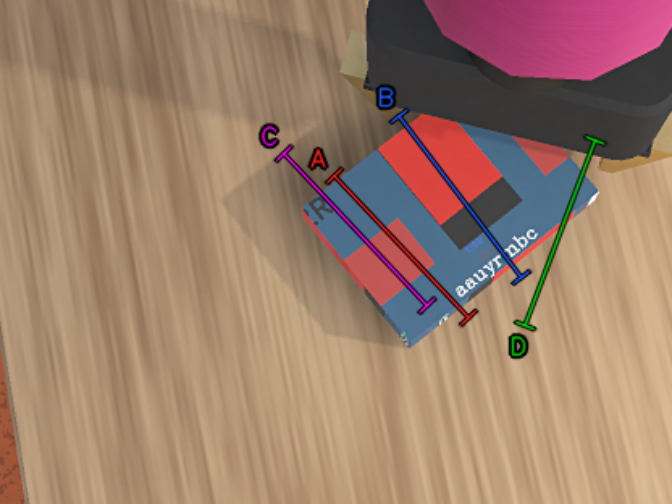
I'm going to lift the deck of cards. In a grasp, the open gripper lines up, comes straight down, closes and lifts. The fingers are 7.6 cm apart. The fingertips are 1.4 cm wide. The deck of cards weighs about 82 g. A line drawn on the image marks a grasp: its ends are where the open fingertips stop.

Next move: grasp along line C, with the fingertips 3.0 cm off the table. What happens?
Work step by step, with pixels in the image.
Open fingertips: (283, 153) and (427, 305)
Way in: clear.
Between the pads: nothing. They close 1.2 cm short of it.
Answer: The fingers miss it, and close on air.
